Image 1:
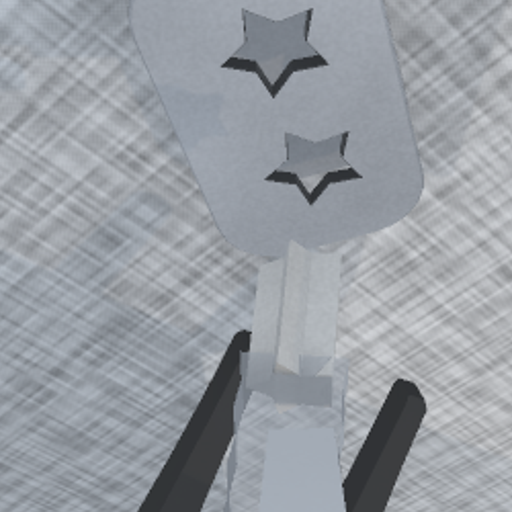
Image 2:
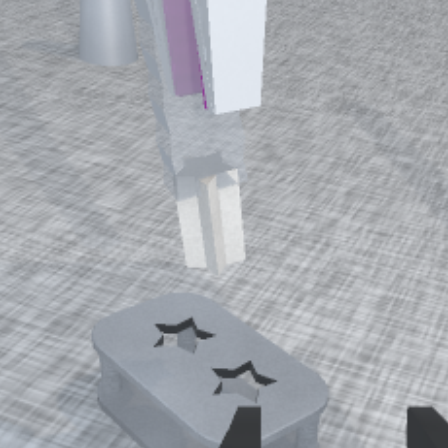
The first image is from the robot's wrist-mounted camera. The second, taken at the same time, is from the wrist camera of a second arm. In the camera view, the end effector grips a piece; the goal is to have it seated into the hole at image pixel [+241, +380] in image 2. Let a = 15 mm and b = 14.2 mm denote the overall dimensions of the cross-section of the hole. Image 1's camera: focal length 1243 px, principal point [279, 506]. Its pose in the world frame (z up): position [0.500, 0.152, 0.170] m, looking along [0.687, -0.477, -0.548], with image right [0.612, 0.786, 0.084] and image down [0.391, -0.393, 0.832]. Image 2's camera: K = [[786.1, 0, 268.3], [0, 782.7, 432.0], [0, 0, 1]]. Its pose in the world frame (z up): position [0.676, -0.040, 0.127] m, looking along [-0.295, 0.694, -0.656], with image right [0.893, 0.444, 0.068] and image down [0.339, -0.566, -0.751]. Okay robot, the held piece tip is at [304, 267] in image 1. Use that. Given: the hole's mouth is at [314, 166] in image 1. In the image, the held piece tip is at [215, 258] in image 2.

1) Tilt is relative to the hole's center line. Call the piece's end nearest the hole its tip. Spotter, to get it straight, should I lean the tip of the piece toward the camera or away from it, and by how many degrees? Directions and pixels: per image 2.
Toward the camera, 8°

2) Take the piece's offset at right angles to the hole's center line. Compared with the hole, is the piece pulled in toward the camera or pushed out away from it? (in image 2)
Pushed out

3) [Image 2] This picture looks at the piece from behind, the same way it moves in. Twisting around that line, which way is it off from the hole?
Clockwise.

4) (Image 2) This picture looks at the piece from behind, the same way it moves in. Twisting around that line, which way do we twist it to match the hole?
Counterclockwise.

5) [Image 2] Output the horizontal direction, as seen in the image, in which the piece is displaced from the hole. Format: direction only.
left

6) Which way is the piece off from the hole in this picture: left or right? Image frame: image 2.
left

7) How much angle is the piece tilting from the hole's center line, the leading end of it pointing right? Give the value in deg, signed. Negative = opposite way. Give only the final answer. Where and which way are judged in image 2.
7

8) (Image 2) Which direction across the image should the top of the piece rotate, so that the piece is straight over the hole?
Right
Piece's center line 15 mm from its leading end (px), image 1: [296, 355]
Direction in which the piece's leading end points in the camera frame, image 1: [0.08, -0.87, 0.48]
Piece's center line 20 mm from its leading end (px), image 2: [204, 169]
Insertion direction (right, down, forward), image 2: [-0.07, 0.75, 0.66]
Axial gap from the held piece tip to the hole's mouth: 28 mm
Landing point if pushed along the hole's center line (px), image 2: [212, 368]
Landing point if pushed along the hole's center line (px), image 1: [287, 133]

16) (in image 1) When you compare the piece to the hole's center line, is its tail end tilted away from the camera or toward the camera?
Away

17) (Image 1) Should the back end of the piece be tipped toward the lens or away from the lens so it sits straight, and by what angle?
Toward the lens, 3°

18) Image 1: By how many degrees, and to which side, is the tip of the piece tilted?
10° to the right

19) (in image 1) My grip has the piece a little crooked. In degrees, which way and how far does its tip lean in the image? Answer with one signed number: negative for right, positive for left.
-10°
